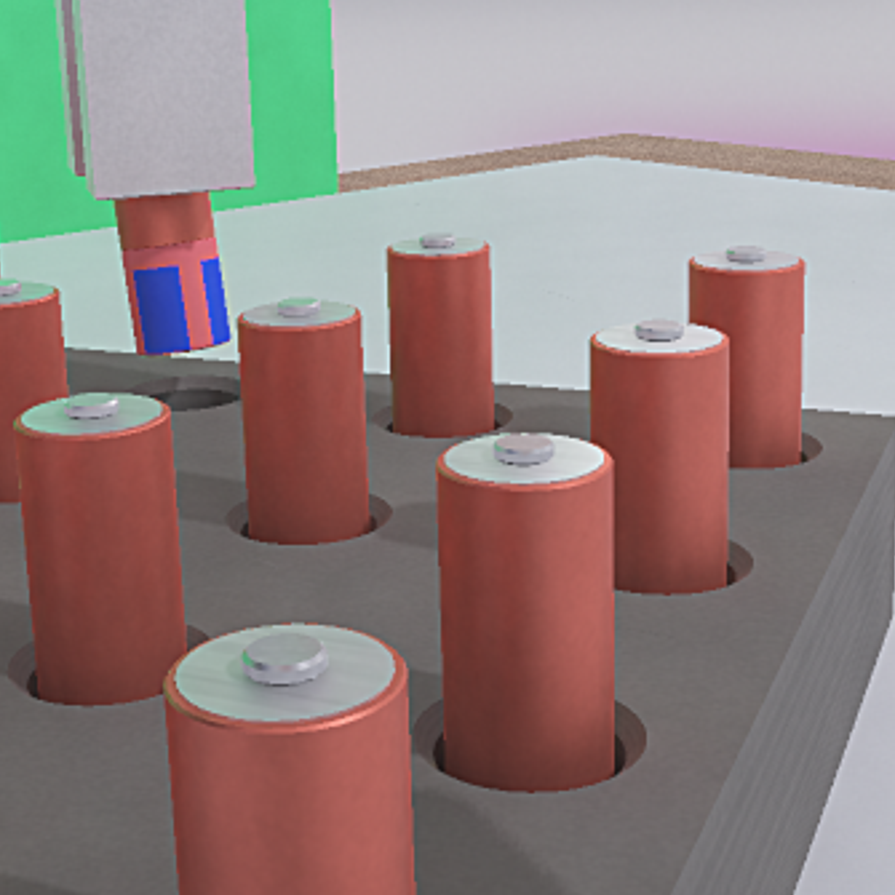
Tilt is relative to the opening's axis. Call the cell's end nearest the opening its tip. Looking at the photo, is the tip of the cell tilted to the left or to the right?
To the right.
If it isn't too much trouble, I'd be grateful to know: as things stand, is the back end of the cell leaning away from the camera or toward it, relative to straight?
Away
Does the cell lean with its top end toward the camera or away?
away
